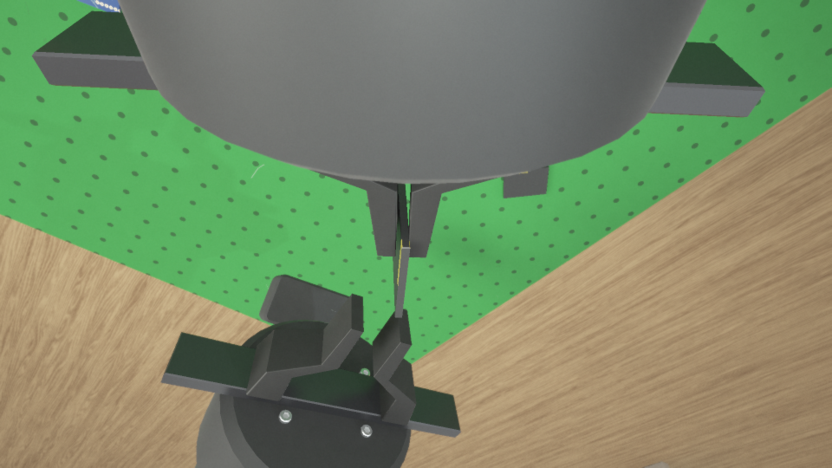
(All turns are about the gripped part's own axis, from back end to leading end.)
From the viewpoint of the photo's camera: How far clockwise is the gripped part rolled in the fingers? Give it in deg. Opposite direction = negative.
-4
